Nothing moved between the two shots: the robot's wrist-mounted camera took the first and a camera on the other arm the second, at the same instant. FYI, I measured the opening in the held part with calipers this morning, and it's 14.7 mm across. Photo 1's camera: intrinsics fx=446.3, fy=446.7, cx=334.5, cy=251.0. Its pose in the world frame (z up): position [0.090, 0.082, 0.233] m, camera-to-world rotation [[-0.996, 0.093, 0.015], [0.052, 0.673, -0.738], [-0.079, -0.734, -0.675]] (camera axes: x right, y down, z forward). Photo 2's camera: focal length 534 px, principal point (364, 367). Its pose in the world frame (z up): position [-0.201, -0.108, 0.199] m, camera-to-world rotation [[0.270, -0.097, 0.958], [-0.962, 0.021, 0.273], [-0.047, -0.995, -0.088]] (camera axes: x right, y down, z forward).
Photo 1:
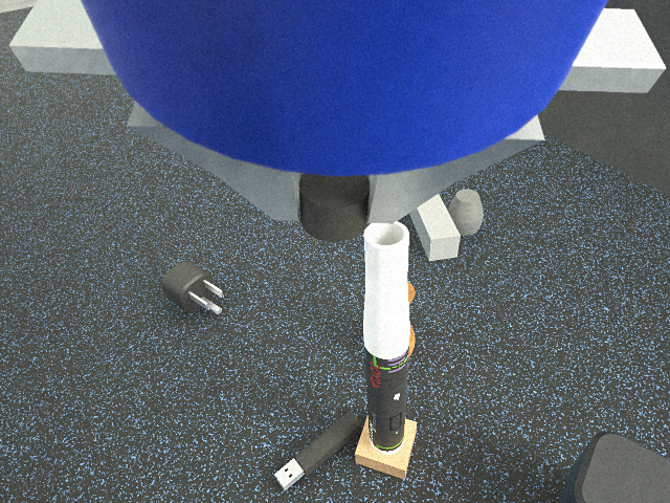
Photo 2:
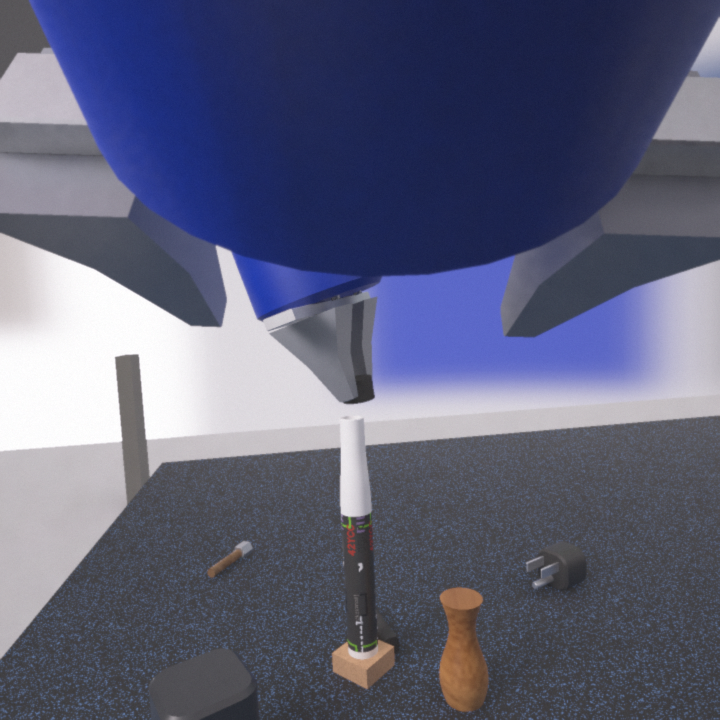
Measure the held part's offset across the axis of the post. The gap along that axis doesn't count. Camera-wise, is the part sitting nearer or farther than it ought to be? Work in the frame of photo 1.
nearer
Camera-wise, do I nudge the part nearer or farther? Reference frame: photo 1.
farther
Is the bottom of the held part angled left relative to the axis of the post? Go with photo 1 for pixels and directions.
Yes
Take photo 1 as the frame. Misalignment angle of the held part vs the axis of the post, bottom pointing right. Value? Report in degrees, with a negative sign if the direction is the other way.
-6
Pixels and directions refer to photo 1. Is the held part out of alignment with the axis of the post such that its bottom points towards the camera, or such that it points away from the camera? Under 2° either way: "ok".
Away
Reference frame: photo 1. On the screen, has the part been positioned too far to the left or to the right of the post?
It has been positioned too far to the left.
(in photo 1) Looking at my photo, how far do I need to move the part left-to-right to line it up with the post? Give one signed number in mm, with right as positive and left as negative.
+15 mm
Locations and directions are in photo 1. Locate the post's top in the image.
(386, 233)
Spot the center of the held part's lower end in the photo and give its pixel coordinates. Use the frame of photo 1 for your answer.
(333, 218)
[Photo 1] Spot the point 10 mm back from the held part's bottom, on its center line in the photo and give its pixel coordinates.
(334, 192)
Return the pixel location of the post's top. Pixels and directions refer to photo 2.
(351, 417)
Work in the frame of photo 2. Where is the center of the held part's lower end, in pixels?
(358, 400)
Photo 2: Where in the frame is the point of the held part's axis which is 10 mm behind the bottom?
(355, 383)
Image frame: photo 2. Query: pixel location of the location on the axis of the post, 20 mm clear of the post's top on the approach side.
(349, 381)
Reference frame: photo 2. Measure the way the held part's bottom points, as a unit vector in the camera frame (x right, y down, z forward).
[0.16, 0.97, 0.16]
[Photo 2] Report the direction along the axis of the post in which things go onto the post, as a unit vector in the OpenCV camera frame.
[0.05, 1.00, 0.09]
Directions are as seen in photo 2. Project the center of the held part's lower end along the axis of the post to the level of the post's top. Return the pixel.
(359, 412)
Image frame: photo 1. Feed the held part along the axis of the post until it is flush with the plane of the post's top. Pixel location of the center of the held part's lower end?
(335, 238)
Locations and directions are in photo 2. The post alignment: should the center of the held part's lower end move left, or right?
Left
